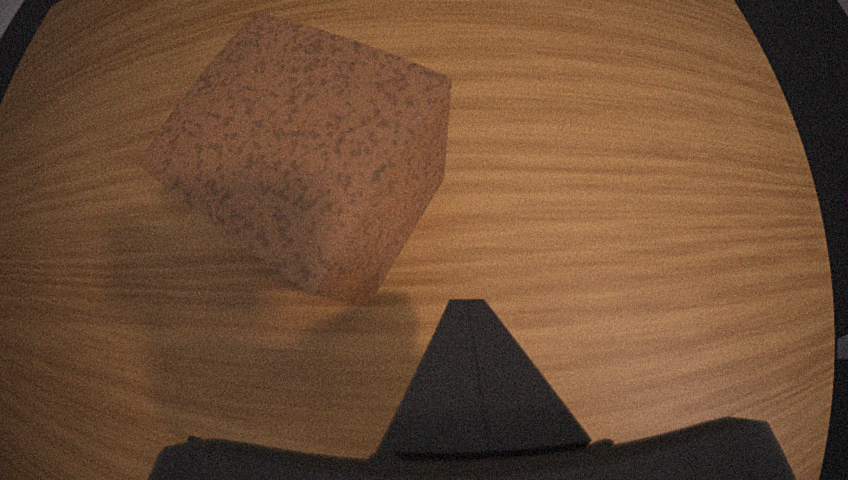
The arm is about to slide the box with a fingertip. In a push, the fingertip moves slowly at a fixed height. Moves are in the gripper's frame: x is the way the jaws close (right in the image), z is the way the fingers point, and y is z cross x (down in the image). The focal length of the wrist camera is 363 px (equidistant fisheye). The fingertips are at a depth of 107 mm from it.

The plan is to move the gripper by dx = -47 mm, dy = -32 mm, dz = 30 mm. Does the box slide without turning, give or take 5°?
Yes
